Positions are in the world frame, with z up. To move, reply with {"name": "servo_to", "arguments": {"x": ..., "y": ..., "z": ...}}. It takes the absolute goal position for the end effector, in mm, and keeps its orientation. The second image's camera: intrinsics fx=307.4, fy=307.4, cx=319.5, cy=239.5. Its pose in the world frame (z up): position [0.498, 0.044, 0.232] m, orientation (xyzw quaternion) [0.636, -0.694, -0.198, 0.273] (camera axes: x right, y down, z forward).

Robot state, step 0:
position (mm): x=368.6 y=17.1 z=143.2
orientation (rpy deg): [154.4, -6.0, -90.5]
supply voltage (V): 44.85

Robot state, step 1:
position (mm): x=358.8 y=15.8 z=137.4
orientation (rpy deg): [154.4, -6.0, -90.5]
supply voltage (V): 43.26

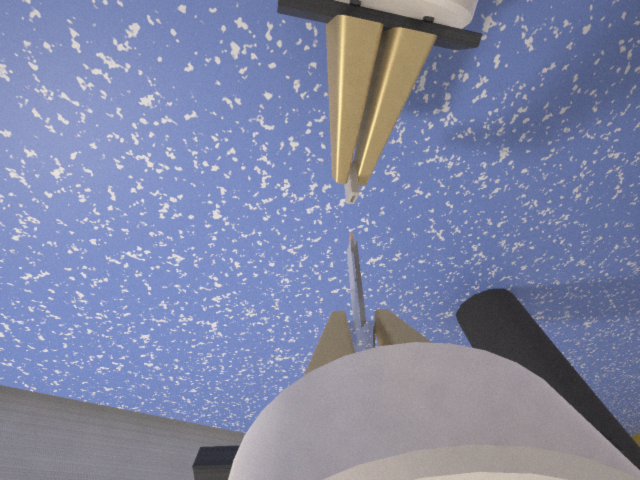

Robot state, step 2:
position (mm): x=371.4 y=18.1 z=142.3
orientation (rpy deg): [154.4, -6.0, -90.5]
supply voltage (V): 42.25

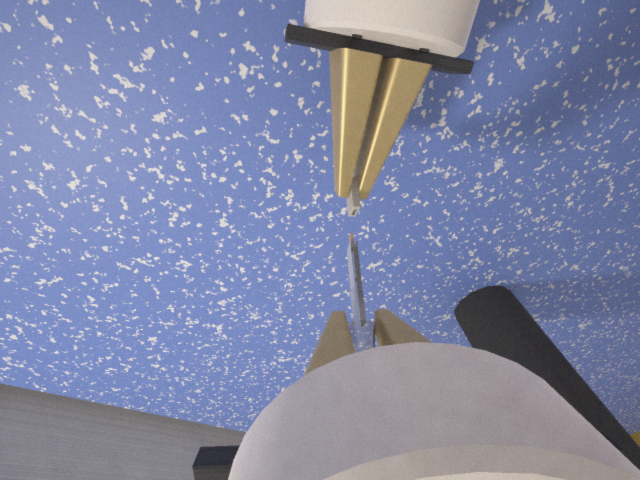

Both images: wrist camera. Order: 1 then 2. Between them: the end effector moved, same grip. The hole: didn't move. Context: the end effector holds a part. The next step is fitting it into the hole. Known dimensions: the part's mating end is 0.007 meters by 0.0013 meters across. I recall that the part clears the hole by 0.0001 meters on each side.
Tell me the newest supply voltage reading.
42.25 V
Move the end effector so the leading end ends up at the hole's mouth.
{"name": "servo_to", "arguments": {"x": 379.1, "y": 13.6, "z": 130.0}}
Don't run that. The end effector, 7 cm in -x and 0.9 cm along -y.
{"name": "servo_to", "arguments": {"x": 301.4, "y": 9.1, "z": 142.3}}
